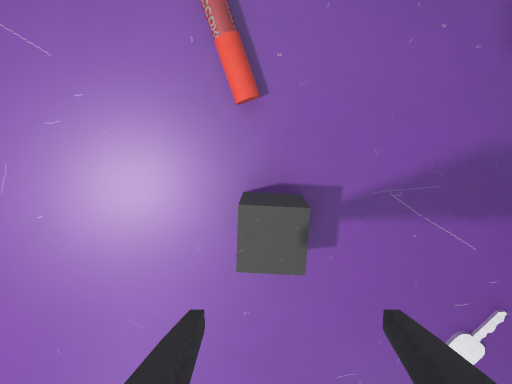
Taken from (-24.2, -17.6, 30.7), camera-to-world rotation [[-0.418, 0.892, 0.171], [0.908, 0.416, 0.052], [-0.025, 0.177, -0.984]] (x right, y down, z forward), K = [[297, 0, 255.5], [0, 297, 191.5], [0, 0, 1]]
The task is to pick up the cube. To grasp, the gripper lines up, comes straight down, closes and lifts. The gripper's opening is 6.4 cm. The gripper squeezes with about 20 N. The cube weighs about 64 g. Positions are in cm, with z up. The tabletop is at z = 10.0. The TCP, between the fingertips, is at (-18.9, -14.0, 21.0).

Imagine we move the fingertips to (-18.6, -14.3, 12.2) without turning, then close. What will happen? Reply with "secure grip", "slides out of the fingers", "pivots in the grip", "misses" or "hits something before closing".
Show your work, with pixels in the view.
Open fingertips: (224, 241) and (322, 240)
Their height above the table: 2.2 cm
Way in: clear.
The fingers overlap it by 1.9 cm from their tips.
Width at the pads: 4.1 cm
Once gripped, the pads press on it head-on.
Weight: about 64 g
Center of mass: (271, 230), 0.7 cm horizontally from the middle of where it's gripped
The pads can hold that.
Answer: secure grip

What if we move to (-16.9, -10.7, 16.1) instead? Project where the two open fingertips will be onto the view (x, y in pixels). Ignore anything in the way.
(263, 318) and (382, 318)

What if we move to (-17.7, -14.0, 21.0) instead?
(192, 344) and (367, 345)
